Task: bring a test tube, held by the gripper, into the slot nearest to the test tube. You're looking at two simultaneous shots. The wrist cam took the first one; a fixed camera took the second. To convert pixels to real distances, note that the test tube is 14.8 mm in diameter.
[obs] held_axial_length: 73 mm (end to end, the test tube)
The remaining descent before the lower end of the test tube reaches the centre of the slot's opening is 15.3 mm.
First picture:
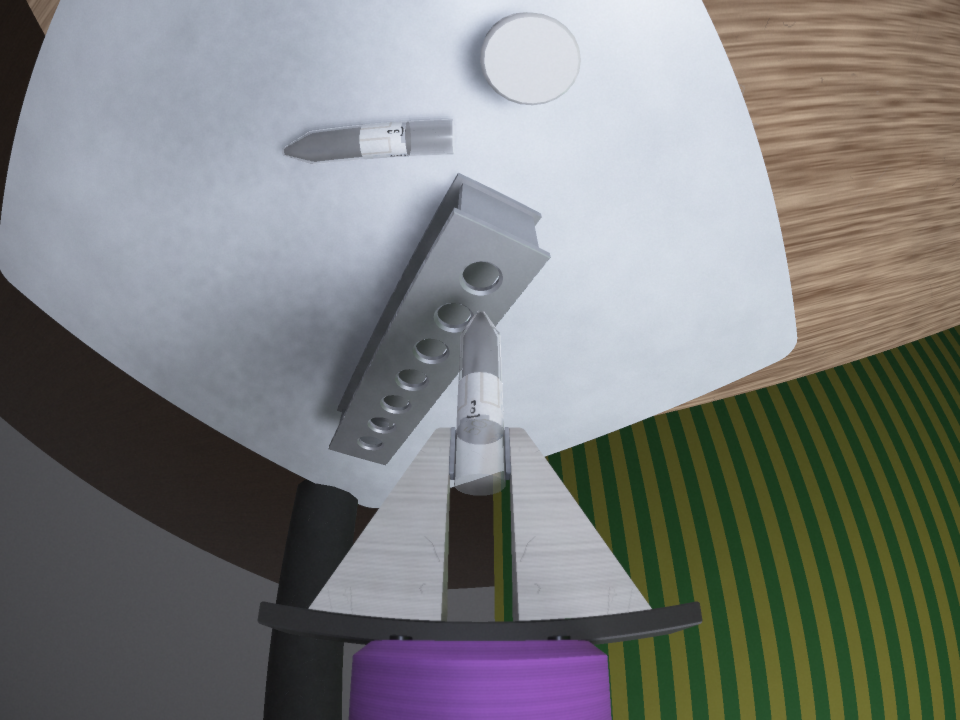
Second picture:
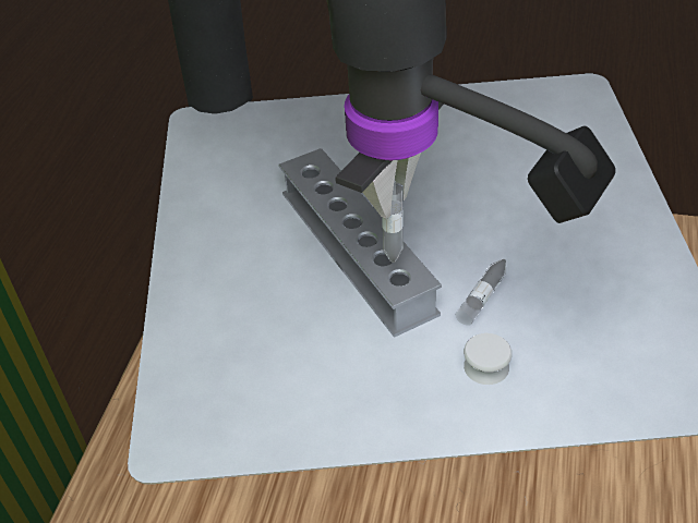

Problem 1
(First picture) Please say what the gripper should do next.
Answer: Shift the test tube 5.6 mm toward the camera. Then slide it straight in.
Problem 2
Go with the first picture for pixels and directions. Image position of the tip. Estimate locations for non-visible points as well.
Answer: (480, 313)
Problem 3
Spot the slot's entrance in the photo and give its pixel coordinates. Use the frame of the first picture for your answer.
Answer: (480, 278)
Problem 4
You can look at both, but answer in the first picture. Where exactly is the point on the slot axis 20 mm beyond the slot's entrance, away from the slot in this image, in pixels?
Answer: (481, 311)
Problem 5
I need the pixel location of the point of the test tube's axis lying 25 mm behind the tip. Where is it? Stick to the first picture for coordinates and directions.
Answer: (480, 361)
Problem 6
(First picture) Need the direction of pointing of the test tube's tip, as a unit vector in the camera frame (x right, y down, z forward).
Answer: [0.00, -0.74, 0.67]
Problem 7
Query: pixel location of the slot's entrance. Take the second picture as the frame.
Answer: (399, 277)
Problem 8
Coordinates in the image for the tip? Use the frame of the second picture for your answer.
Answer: (392, 261)
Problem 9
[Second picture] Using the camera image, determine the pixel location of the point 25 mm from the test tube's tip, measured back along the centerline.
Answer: (392, 237)
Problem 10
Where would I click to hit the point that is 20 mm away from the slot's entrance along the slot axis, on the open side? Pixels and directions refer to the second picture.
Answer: (399, 259)
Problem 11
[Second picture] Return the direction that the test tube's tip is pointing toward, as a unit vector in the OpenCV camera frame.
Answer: [0.04, 0.70, 0.71]
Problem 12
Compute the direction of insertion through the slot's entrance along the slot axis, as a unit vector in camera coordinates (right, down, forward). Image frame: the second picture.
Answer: [0.05, 0.70, 0.71]
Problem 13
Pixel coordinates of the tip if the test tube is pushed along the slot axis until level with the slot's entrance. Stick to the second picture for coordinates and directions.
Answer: (393, 275)
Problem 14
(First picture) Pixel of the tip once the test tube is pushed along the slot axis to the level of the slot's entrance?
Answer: (480, 289)
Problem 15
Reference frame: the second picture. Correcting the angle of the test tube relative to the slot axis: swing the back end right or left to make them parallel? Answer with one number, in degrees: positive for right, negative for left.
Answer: -1
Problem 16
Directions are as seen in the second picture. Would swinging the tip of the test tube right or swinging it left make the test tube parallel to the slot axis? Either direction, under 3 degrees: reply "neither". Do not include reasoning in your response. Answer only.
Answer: neither
